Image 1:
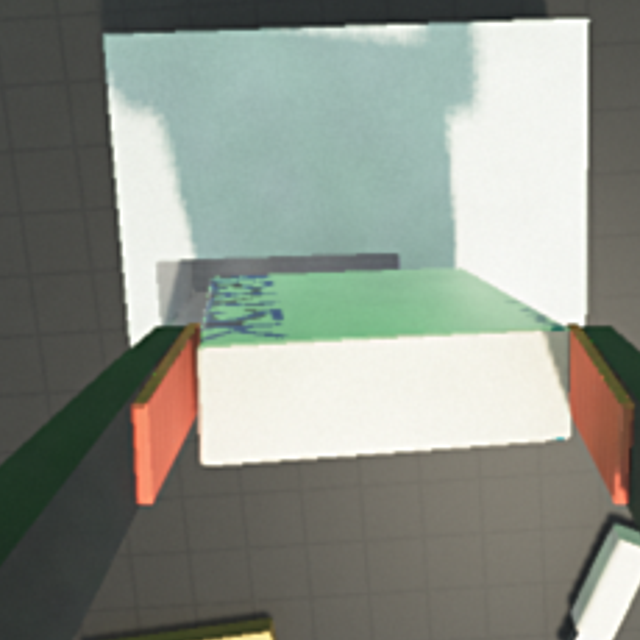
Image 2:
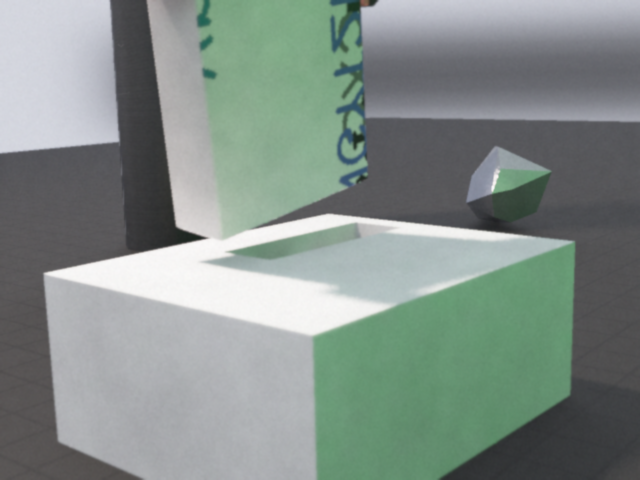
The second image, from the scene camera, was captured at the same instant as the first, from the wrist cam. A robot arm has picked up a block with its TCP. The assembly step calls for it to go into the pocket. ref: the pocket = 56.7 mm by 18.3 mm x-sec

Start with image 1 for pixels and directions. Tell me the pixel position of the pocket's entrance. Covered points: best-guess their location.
x=279, y=294
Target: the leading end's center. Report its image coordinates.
x=341, y=311
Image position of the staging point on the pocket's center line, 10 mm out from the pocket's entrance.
x=274, y=307
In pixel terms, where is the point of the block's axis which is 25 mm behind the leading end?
x=358, y=338
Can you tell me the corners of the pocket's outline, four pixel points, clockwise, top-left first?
x=154, y=260, x=400, y=252, x=402, y=328, x=160, y=336
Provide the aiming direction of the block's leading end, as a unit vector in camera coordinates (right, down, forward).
[-0.17, -0.06, 0.98]
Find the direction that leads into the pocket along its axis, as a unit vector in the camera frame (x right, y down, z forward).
[0.00, -0.18, 0.98]
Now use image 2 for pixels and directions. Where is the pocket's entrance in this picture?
x=317, y=239
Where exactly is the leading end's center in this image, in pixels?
x=277, y=202
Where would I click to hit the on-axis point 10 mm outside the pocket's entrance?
x=316, y=203
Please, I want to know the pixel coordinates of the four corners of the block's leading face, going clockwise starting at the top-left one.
x=177, y=227, x=323, y=169, x=366, y=179, x=221, y=241
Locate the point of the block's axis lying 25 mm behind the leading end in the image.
x=270, y=110
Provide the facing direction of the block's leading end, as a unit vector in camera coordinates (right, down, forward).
[0.06, 0.92, 0.39]
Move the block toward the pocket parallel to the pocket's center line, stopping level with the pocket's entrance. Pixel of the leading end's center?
x=279, y=247
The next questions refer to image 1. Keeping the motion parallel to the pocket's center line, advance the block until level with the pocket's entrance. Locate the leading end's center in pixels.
x=344, y=295
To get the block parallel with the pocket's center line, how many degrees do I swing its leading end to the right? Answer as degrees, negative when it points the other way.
+8
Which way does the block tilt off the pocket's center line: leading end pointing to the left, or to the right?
Left
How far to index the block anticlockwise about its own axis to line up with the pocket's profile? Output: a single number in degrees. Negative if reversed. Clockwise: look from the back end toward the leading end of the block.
+2
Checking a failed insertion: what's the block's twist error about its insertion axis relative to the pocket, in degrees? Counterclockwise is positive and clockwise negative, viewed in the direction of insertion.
-2°
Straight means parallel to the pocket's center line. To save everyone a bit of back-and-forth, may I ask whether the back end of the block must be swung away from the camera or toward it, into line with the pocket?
Away
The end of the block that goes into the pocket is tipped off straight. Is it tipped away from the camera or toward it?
away
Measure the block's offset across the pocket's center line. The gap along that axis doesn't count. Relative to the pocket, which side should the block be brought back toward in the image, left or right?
Left
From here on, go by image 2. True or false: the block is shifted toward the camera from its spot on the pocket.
True
